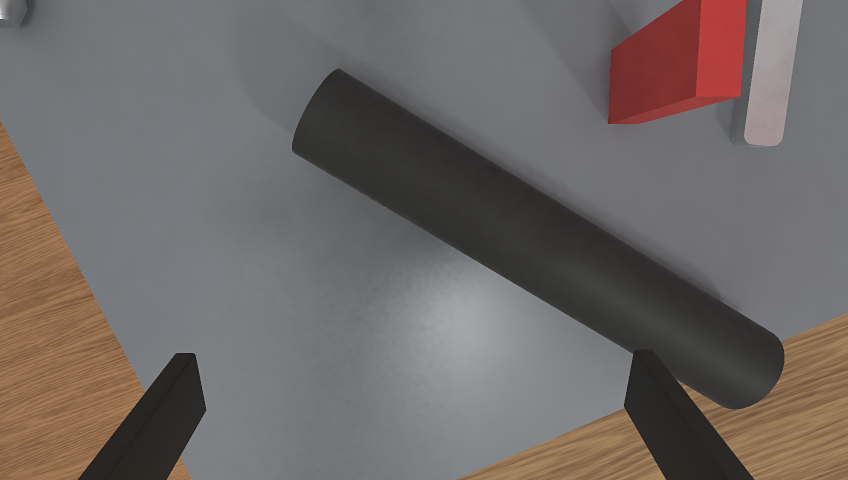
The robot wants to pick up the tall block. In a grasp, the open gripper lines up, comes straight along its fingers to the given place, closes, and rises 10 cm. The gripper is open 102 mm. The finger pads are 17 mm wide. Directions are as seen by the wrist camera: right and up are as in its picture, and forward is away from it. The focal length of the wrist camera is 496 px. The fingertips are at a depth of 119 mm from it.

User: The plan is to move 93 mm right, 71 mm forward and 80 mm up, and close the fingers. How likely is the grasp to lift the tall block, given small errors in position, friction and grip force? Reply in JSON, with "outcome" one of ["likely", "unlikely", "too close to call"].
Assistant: {"outcome": "likely"}
